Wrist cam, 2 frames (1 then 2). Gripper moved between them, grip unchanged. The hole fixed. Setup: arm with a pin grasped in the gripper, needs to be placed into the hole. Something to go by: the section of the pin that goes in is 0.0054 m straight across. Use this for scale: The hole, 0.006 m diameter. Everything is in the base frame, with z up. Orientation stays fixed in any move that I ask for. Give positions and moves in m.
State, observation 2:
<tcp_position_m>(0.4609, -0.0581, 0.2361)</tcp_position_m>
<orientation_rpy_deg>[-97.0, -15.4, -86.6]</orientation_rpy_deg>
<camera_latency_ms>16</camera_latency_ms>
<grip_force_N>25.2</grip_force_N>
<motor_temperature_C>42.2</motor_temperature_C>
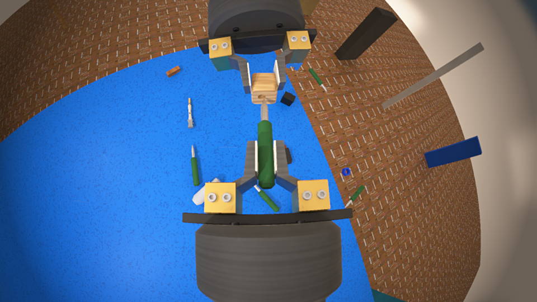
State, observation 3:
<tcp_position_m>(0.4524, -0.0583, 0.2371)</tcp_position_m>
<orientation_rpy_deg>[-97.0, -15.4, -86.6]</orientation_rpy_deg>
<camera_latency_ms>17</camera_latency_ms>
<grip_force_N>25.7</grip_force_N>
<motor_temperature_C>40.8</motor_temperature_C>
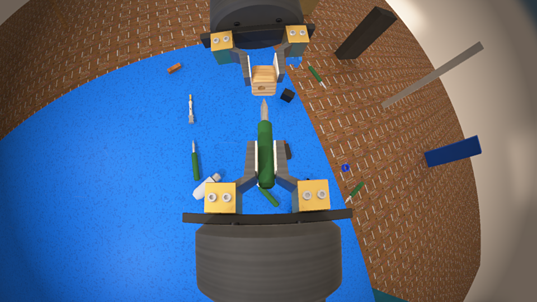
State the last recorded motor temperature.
40.8 C
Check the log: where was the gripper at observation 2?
(0.4609, -0.0581, 0.2361)
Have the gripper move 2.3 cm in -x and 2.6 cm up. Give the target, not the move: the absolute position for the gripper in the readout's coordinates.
(0.4294, -0.0583, 0.2631)
